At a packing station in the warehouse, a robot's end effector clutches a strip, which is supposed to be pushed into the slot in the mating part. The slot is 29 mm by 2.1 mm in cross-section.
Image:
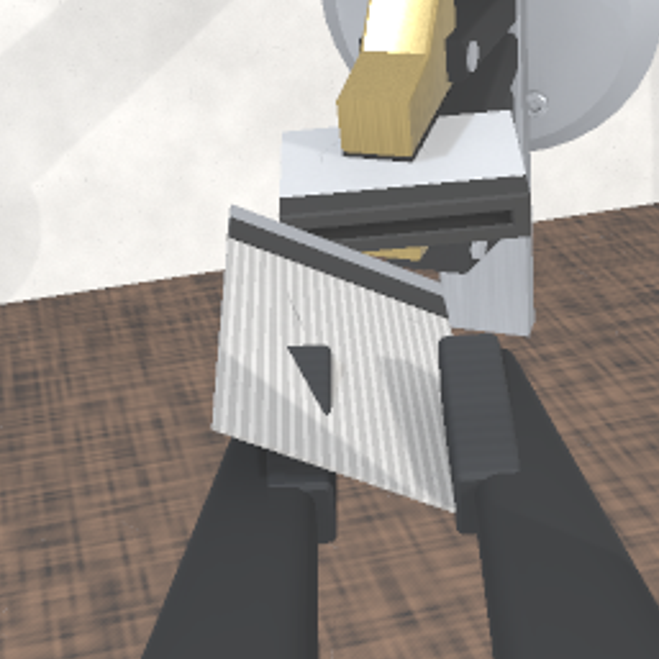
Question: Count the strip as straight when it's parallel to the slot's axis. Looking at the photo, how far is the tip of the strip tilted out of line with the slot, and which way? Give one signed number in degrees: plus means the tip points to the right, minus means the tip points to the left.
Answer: -2°
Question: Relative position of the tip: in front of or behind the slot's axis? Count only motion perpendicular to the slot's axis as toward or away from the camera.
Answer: in front
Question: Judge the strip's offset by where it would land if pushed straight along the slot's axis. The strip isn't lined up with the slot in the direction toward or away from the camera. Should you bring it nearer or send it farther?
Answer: Farther
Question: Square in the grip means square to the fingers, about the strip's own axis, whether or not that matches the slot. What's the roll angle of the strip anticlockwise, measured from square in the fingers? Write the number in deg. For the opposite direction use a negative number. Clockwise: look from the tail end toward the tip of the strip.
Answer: -27
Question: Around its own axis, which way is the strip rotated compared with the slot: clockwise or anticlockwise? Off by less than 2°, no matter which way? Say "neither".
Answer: clockwise
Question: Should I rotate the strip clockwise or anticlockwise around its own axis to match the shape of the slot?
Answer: anticlockwise
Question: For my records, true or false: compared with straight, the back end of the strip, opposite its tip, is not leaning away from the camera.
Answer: True
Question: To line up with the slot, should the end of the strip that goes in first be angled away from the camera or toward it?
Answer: toward
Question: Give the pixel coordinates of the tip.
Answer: x=336, y=246
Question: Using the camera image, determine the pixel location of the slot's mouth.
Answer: x=406, y=227
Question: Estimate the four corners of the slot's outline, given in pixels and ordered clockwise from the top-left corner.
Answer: x=299, y=231, x=512, y=211, x=512, y=224, x=301, y=244
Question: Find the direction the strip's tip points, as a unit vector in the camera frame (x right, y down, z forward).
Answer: [-0.04, -0.43, 0.90]
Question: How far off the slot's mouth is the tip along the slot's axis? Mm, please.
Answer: 18 mm
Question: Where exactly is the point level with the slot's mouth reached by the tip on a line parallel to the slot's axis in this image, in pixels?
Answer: x=334, y=171
